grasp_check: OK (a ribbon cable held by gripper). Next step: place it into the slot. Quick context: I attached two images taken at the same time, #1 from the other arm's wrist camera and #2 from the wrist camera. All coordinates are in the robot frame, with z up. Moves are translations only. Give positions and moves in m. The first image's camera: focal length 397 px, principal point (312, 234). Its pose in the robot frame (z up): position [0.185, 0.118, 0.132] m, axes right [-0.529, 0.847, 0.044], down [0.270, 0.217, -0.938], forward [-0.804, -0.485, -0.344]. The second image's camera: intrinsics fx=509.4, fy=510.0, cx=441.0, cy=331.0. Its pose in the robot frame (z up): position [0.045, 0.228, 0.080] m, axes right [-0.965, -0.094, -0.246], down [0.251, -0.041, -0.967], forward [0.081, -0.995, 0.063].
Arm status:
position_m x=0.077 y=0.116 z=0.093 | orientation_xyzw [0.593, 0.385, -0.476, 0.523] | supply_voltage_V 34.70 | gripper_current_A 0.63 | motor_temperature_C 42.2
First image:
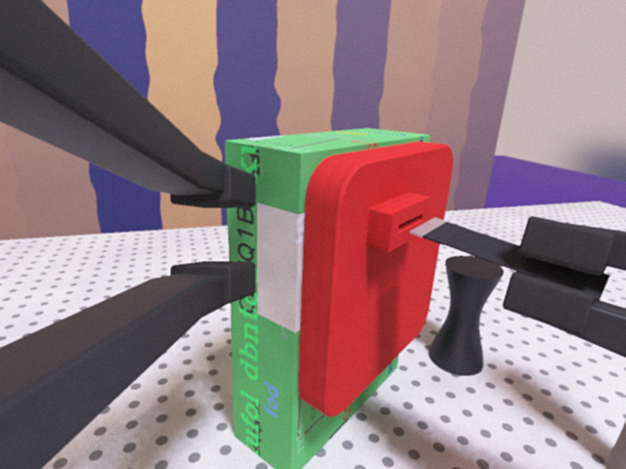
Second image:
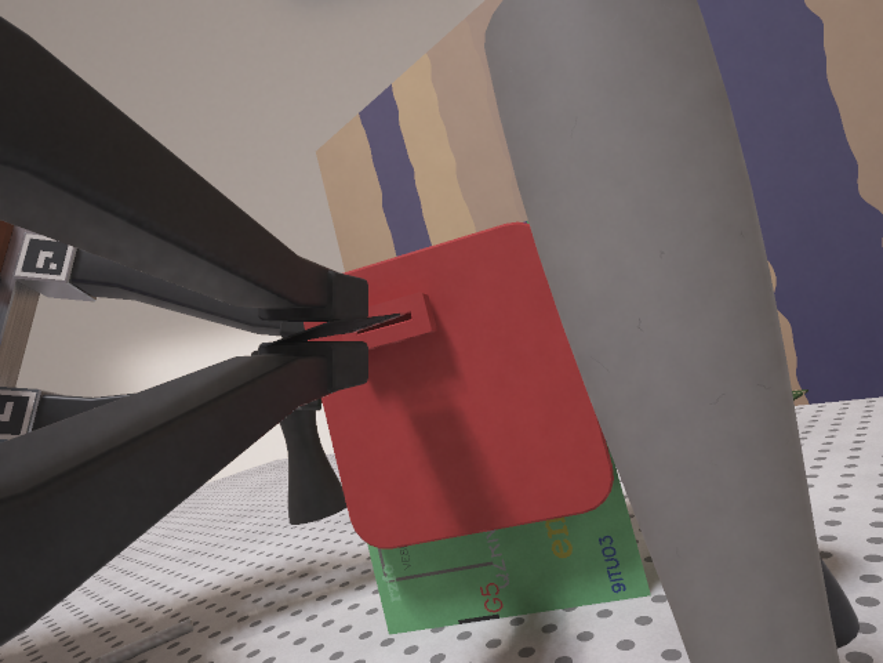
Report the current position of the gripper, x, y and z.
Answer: x=0.077 y=0.116 z=0.093
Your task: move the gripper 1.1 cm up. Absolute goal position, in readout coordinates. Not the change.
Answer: x=0.077 y=0.116 z=0.104
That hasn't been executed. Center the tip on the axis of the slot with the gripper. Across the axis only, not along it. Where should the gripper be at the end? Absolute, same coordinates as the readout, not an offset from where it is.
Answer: x=0.077 y=0.116 z=0.093
